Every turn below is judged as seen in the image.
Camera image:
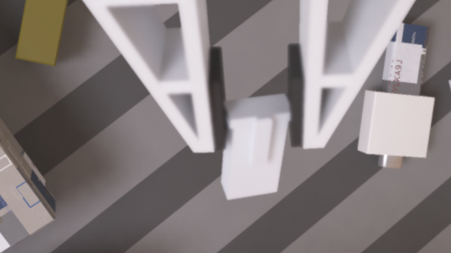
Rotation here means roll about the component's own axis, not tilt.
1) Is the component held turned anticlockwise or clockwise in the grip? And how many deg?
15° anticlockwise

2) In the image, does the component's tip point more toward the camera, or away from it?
Away
